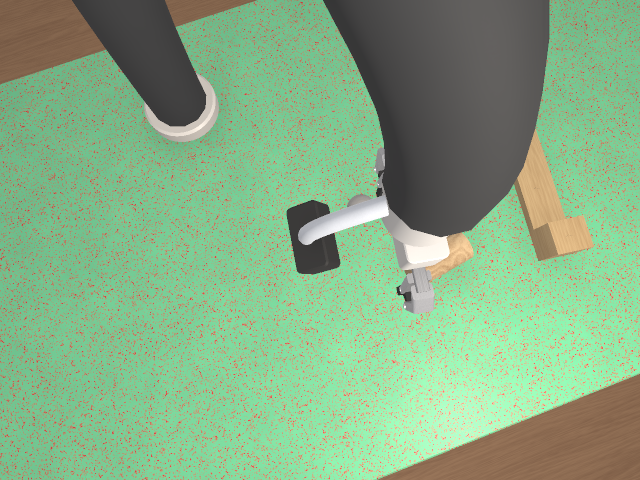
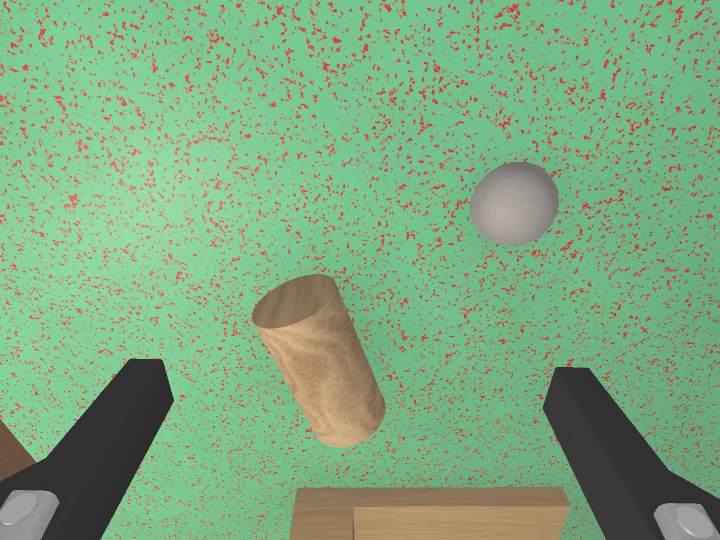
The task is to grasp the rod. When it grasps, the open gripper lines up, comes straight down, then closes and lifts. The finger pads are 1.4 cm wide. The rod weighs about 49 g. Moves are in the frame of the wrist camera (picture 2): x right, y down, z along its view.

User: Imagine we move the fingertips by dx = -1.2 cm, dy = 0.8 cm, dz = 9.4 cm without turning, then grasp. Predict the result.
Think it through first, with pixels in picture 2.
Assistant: Open fingertips: (236, 344) and (431, 348)
Their height above the table: 1.5 cm
Way in: clear.
The fingers overlap it by 2.3 cm from their tips.
Width at the pads: 4.2 cm
Once gripped, the pads press on it about 15° from head-on.
Weight: about 49 g
Center of mass: (323, 361), 0.6 cm horizontally from the middle of where it's gripped
The pads can hold that.
Answer: It's held firmly, and lifts cleanly.

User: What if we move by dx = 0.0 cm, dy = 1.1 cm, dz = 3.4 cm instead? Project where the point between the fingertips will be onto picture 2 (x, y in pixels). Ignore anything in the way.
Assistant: (358, 389)

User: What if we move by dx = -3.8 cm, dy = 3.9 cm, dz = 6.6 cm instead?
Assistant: (261, 437)

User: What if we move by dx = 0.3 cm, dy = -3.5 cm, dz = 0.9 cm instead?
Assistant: (370, 239)

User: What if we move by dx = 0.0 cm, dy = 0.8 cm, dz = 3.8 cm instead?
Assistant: (358, 377)
